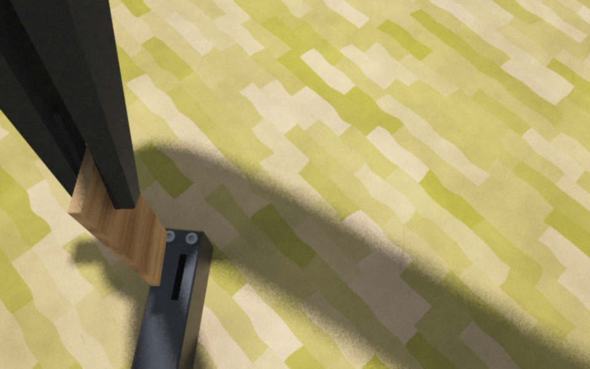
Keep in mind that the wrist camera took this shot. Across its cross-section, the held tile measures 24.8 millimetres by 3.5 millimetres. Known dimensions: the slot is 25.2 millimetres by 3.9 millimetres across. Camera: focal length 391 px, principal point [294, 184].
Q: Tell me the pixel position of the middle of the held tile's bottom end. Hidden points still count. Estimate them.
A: [159, 258]
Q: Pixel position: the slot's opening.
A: [179, 276]
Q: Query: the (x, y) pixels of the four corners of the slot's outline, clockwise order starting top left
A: [180, 253], [187, 254], [178, 300], [170, 300]
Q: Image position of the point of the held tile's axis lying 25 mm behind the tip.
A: [142, 238]
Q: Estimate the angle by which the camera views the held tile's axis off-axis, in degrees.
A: 25
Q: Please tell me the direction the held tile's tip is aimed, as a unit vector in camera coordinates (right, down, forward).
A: [-0.03, 0.48, 0.88]
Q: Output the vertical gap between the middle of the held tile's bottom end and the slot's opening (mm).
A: 43
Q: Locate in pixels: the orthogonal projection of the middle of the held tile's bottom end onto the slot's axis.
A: [156, 259]
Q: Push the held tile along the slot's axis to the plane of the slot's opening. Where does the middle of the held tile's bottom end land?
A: [182, 275]
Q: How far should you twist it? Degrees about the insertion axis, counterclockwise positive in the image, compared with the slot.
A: -6
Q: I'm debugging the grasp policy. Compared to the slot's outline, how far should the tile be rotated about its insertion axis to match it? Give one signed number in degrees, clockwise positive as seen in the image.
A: 6°
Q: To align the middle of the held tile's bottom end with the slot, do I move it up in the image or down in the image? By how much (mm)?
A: 1 mm down
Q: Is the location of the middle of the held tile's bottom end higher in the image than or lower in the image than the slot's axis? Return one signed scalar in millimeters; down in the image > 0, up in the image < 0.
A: -1
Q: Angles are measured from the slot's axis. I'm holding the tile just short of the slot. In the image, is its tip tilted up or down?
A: Down
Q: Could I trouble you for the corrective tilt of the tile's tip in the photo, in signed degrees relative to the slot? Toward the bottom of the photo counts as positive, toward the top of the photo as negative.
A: -5°
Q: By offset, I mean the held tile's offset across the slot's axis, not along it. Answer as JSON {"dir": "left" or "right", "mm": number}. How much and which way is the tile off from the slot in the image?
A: {"dir": "right", "mm": 2}
